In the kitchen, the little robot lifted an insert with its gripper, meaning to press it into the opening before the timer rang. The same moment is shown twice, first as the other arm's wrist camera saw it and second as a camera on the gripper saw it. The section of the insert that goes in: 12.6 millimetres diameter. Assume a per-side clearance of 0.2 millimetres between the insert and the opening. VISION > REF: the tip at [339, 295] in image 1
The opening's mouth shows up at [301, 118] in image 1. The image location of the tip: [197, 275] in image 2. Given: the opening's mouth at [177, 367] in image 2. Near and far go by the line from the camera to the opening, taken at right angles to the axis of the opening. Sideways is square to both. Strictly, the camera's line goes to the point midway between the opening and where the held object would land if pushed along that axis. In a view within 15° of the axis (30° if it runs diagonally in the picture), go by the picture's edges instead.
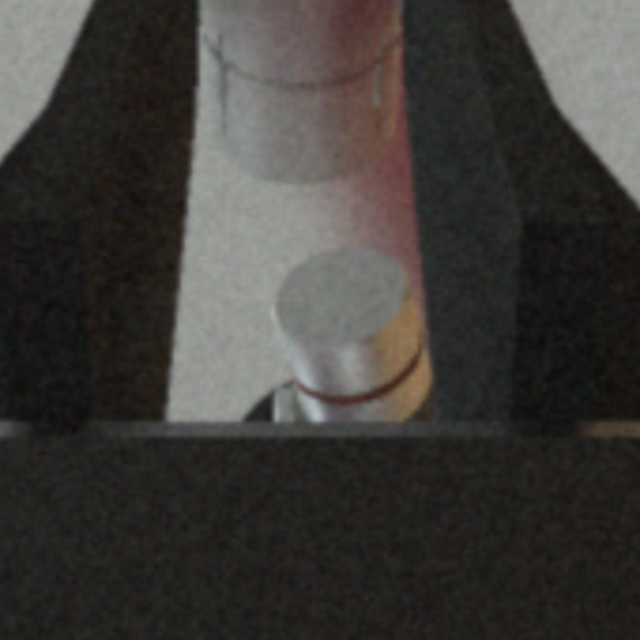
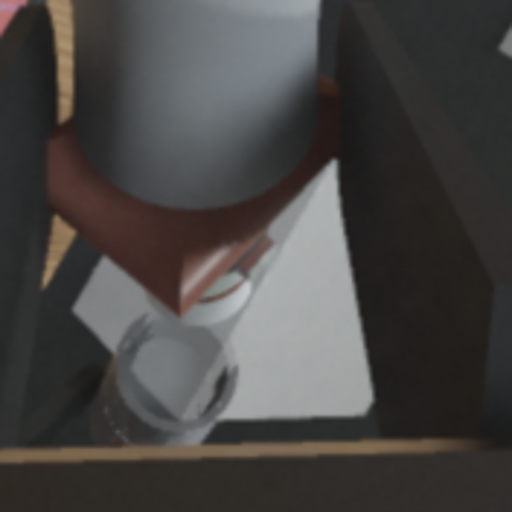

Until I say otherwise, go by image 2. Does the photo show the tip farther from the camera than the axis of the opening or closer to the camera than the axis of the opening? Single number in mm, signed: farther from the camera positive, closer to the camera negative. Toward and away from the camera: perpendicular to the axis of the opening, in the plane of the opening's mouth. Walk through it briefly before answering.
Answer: Image 2: tip at [197, 275], opening at [177, 367]
Image 1: tip at [339, 295], opening at [301, 118]
Let g be the gap along the axis, d the offset away from image 2's camera, and s the offset to the right in image 2
s ≈ -3.1 mm
In image 2 it looks 9.3 mm out along the axis: 0.36 g + 0.93 d + 0.03 s = 9.3
In image 1 it looks 15.5 mm out along the axis: 0.76 g - 0.63 d - 0.17 s = 15.5
Solving: g = 21.3 mm, d = 1.9 mm
So: 1.9
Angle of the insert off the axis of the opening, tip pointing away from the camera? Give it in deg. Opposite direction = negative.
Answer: 0
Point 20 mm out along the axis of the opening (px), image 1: [301, 293]
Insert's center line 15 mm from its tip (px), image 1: [374, 412]
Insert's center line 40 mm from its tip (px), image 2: [195, 41]
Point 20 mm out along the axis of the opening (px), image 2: [211, 308]
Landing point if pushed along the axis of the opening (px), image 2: [162, 341]
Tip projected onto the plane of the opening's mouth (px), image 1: [343, 110]
